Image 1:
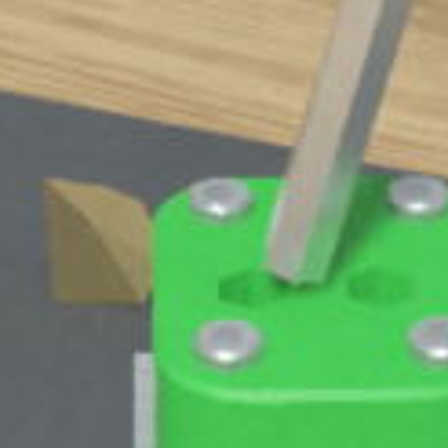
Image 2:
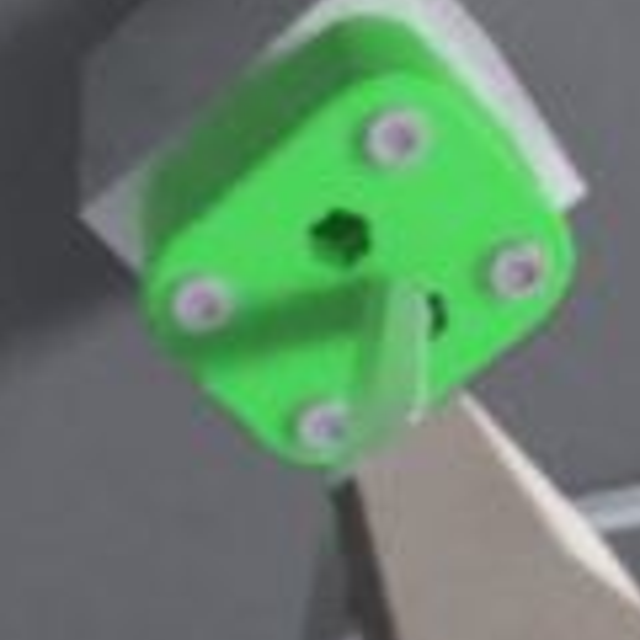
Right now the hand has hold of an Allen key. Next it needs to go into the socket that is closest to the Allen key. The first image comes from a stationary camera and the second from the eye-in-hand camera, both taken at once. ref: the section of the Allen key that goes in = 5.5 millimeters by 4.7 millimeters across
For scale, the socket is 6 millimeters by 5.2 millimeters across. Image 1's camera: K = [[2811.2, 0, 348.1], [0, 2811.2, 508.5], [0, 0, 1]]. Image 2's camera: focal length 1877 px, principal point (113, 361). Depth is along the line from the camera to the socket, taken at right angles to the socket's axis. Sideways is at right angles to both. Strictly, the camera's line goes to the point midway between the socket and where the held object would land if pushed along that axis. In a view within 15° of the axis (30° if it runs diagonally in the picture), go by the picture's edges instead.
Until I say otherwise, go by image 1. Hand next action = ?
Tilt the Allen key's tail end 14.4° left, pivoting on its tip. Shift the Allen key 3.0 mm left. Then push it straight in.
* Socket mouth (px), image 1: (252, 288)
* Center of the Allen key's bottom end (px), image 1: (292, 269)
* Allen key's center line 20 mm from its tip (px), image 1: (364, 37)
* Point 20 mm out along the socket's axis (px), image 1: (253, 53)
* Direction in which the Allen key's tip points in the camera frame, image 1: [-0.27, 0.79, 0.55]
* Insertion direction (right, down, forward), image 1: [-0.02, 0.81, 0.59]
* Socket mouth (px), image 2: (416, 317)
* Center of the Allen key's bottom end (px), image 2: (398, 301)
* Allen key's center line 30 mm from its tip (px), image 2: (385, 408)
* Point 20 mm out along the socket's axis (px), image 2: (456, 430)
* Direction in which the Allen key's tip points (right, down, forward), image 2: [0.17, -0.27, 0.95]
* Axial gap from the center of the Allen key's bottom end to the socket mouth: 1.8 mm
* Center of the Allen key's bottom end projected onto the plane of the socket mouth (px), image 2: (394, 292)
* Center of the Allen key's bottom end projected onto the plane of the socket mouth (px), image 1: (291, 289)
